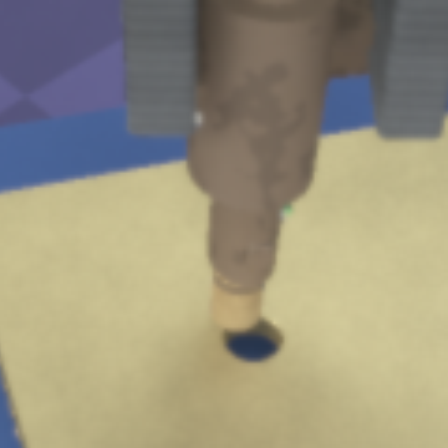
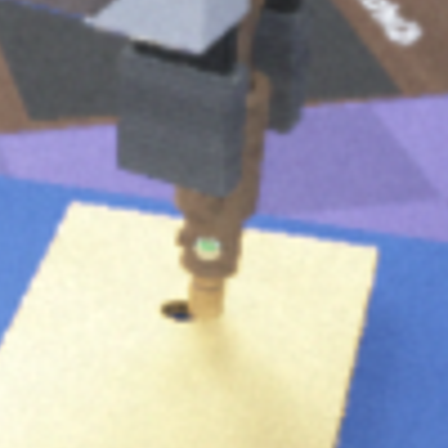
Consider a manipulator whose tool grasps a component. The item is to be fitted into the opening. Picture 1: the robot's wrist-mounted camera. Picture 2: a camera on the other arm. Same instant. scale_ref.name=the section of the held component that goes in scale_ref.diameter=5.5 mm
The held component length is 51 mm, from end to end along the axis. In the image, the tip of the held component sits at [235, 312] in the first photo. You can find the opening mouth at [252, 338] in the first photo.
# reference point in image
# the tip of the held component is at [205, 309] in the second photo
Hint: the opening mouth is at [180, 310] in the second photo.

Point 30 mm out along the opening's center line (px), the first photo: [267, 98]
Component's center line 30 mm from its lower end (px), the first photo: [261, 60]
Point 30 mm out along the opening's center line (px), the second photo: [191, 129]
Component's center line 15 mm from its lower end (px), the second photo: [213, 225]
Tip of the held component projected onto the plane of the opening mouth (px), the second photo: [205, 311]
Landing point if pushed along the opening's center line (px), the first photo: [235, 314]
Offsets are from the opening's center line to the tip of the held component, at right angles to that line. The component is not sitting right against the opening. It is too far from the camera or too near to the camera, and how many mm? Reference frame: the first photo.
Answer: Too far from the camera, by 3 mm.
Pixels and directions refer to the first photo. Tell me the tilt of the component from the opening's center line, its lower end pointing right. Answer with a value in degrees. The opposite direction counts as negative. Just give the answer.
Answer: -2
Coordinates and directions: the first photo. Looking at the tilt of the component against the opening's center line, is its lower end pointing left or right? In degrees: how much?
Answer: Left, 2°
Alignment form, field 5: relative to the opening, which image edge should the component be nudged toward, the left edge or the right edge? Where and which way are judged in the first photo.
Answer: Right edge
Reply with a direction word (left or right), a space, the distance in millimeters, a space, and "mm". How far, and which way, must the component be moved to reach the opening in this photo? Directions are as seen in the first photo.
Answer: right 2 mm
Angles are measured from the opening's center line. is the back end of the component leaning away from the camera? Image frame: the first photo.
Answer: yes
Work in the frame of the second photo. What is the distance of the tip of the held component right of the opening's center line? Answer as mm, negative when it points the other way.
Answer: +4
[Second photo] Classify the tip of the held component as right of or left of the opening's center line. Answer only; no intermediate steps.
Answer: Right
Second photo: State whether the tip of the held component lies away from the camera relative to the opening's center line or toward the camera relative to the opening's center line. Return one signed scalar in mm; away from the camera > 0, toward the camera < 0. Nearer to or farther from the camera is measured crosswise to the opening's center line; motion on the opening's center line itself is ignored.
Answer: 0
